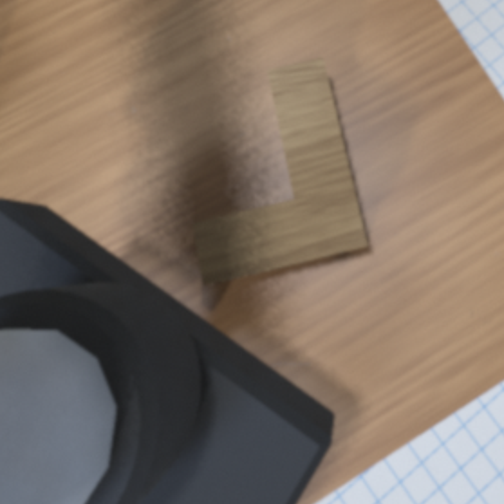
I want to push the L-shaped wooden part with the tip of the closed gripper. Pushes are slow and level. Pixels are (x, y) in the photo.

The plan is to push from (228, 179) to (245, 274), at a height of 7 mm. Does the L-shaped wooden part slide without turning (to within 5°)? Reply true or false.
false
